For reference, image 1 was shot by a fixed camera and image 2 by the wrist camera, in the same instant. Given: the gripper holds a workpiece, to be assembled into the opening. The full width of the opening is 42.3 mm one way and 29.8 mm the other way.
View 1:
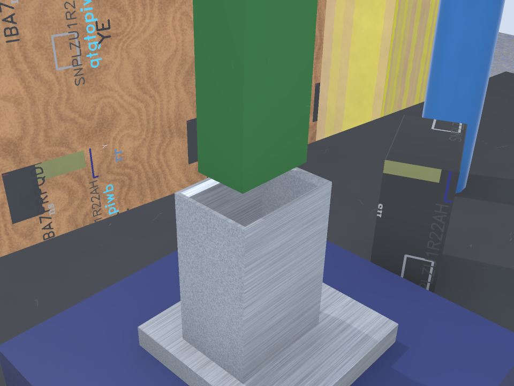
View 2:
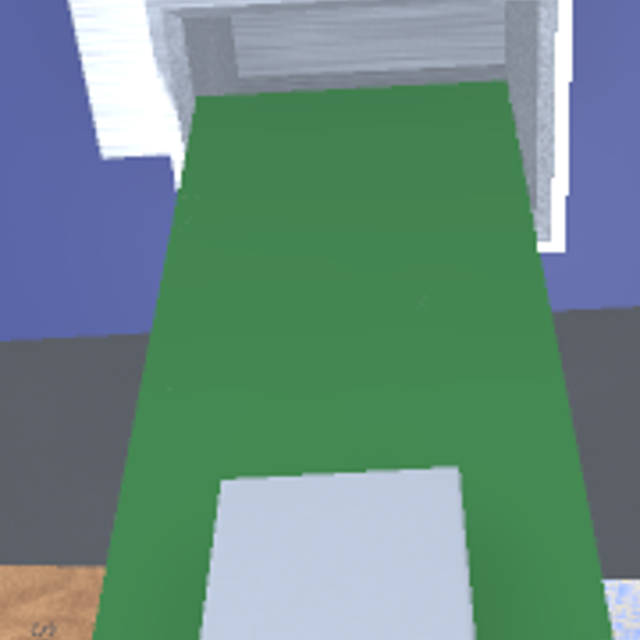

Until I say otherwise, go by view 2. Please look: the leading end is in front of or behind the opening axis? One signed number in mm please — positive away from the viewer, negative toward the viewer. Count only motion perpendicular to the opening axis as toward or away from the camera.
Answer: 2.4
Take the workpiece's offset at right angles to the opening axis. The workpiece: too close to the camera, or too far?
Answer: Too far
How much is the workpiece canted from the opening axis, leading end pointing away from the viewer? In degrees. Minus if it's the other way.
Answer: 0
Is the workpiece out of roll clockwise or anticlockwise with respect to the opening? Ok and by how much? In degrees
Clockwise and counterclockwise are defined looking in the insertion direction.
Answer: 0 degrees
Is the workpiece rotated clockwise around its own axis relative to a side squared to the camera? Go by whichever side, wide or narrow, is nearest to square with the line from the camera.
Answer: No
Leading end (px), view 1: x=253, y=167
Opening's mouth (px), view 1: x=255, y=187
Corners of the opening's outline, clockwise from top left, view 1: x=188, y=192, x=263, y=158, x=319, y=181, x=244, y=222
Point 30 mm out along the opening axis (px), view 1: x=256, y=114
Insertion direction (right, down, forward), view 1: [-0.02, 0.87, 0.49]
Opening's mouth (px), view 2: x=368, y=133
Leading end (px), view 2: x=358, y=179
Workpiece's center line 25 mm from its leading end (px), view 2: x=359, y=292
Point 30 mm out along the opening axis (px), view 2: x=371, y=261
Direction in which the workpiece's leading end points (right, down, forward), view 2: [-0.04, -0.66, 0.75]
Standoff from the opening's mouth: 7.4 mm
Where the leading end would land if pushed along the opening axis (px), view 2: x=358, y=150
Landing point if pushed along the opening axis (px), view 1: x=253, y=183
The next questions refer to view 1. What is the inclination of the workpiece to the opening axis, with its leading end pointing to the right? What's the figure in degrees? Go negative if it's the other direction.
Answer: 0
